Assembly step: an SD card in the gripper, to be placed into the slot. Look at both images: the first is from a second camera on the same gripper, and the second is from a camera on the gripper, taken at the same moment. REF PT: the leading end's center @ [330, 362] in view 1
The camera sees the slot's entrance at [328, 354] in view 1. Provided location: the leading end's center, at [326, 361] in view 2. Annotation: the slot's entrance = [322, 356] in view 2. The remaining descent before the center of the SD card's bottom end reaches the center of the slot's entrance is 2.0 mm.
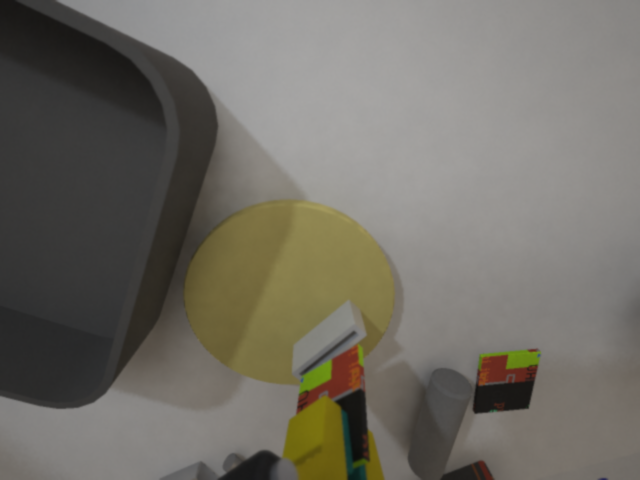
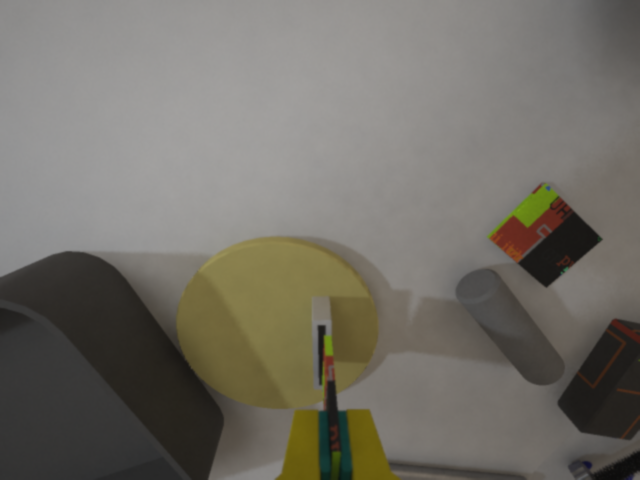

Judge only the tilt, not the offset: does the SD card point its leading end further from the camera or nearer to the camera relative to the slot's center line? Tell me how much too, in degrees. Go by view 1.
Nearer, 6.3°
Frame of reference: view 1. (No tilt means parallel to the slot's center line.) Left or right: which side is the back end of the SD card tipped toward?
Left
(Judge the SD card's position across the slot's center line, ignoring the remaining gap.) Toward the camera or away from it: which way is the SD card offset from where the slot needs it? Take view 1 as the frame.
Away
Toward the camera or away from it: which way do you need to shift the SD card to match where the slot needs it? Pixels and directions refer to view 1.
Toward
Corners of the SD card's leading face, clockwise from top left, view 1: [301, 376], [358, 343], [362, 347], [305, 379]
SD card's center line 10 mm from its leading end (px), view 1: [329, 390]
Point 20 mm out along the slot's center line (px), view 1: [333, 408]
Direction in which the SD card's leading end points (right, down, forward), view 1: [0.07, -0.47, 0.88]
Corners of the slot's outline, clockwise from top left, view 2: [317, 325], [326, 324], [326, 385], [318, 385]
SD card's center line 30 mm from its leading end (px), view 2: [333, 469]
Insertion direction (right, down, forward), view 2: [-0.02, -0.36, 0.93]
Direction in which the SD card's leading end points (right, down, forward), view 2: [-0.04, -0.50, 0.86]
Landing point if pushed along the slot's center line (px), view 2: [326, 357]
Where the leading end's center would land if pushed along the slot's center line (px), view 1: [330, 357]
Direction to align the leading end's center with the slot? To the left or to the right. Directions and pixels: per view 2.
Left
